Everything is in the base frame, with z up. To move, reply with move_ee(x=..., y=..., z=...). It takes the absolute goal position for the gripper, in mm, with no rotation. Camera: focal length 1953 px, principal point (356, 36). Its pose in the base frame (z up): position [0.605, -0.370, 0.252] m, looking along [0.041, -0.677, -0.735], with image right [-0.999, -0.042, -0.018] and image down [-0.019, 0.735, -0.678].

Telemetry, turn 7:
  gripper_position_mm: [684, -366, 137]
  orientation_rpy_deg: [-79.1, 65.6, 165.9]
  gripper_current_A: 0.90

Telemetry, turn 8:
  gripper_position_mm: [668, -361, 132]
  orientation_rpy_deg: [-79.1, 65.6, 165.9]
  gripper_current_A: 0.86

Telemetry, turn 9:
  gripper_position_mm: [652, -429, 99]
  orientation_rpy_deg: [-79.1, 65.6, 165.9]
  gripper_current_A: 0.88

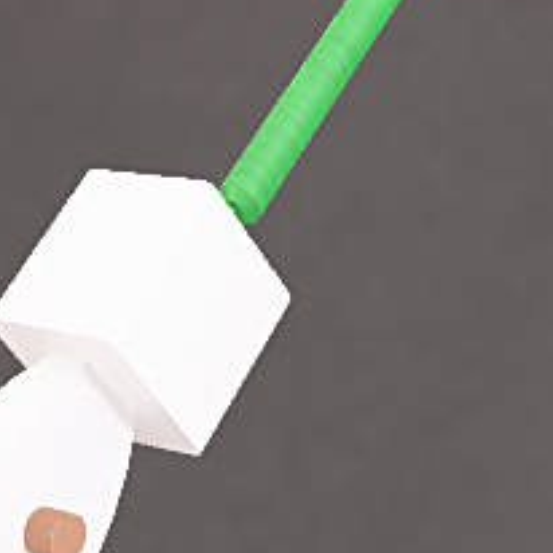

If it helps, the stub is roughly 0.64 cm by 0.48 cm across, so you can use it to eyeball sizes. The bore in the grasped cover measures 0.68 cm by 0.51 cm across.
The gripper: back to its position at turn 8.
move_ee(x=668, y=-361, z=132)
